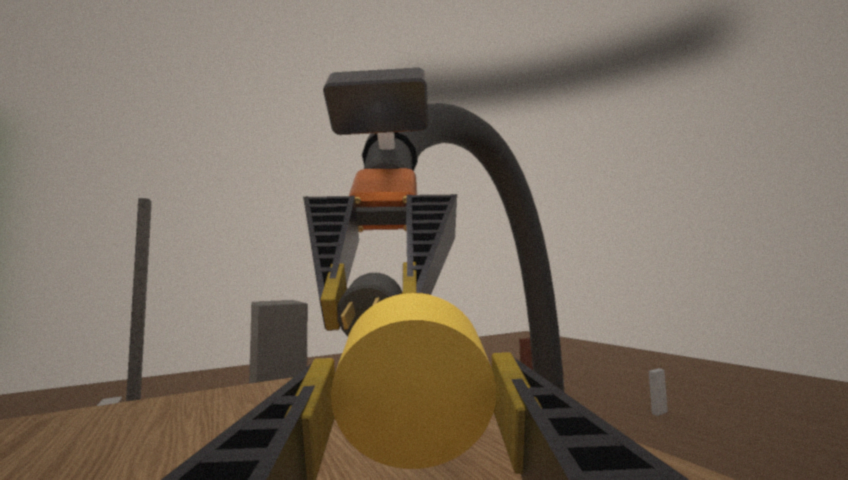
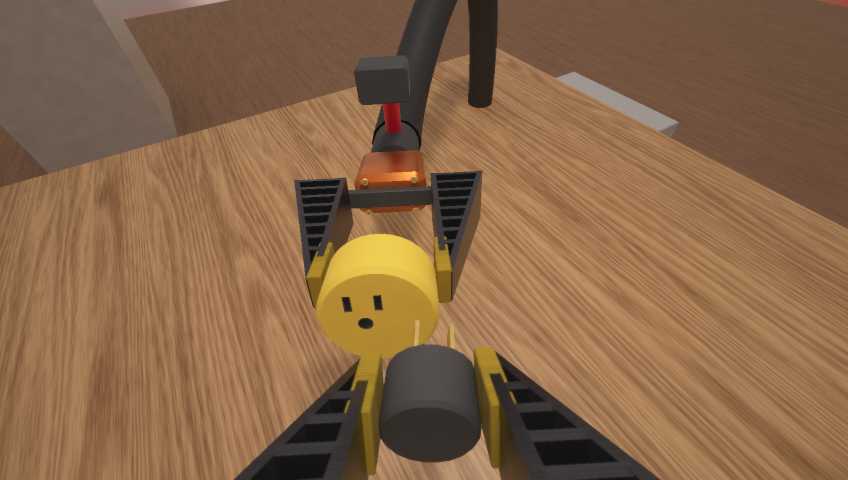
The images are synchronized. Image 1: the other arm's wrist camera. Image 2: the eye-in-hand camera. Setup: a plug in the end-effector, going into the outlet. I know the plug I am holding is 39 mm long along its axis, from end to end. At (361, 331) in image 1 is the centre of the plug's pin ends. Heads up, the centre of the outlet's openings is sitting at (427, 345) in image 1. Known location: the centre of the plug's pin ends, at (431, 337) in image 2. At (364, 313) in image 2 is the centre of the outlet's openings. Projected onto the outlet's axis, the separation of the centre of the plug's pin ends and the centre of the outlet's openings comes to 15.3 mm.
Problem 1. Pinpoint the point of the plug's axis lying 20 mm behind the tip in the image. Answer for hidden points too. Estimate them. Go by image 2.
(430, 381)

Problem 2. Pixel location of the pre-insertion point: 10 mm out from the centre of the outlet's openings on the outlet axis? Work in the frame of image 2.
(361, 330)

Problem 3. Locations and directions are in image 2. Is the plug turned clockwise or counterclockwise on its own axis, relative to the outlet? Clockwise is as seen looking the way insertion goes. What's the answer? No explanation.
clockwise

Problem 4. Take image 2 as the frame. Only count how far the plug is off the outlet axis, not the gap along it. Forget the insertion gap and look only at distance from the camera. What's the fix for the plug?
Move it away from the camera.

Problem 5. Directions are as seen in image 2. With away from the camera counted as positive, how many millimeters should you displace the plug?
3 mm

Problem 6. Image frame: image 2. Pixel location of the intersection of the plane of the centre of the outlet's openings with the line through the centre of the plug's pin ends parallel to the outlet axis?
(429, 310)

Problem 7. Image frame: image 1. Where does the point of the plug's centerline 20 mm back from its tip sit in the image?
(369, 313)

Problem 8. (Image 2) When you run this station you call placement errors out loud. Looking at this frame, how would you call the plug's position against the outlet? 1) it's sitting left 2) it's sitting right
2

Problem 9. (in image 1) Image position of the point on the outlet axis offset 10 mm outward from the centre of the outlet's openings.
(426, 334)

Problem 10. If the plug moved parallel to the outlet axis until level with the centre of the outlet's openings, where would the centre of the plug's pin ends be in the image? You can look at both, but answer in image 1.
(356, 348)
